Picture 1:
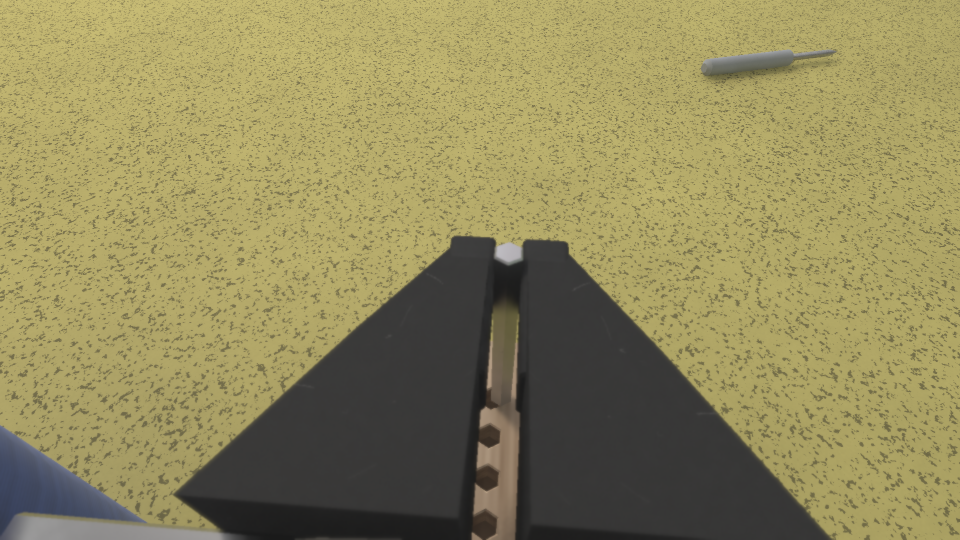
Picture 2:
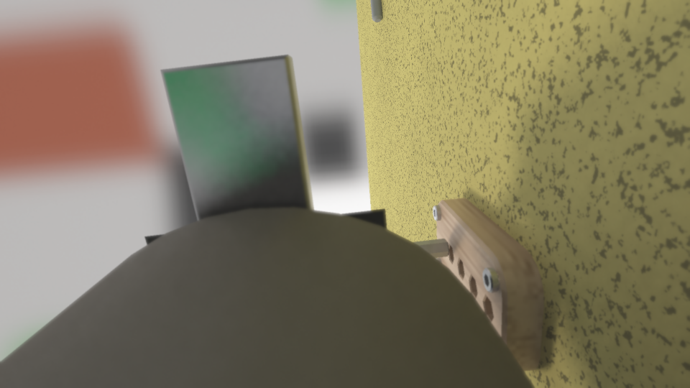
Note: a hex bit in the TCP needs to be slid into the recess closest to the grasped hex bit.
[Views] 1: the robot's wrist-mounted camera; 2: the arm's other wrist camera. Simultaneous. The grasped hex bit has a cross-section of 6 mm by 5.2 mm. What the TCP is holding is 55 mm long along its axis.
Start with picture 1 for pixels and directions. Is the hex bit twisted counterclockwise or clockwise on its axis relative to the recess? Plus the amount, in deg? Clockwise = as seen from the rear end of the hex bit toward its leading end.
1 degree clockwise
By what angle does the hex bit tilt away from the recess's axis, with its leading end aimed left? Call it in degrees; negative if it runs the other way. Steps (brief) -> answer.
Leading end at [501, 396]
50 mm back along its center line: [507, 271]
If it were straight, that would be at [513, 267]
The difference has a component of 5.0 px left
At about 5.18 px/mm, that's 5.0 / 5.18 = 1.0 mm
Its rear end leans asin(1.0 / 50) = 1° that way, so its leading end points right
=> -1
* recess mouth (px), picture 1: [491, 398]
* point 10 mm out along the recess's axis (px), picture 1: [492, 378]
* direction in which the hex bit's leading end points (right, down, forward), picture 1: [0.01, 0.67, 0.74]
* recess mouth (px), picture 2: [450, 253]
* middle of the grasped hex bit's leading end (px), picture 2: [446, 247]
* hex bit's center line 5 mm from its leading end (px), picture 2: [432, 249]
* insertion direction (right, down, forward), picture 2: [1.00, -0.09, -0.02]
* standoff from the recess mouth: 1.2 mm
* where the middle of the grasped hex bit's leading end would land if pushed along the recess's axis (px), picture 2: [450, 246]
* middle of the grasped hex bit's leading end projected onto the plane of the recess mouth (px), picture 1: [500, 398]
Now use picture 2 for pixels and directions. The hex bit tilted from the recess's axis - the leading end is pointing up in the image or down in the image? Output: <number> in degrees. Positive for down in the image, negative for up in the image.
-1
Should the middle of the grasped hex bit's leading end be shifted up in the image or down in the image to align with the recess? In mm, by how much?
2.3 mm down
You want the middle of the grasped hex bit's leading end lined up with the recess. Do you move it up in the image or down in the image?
down
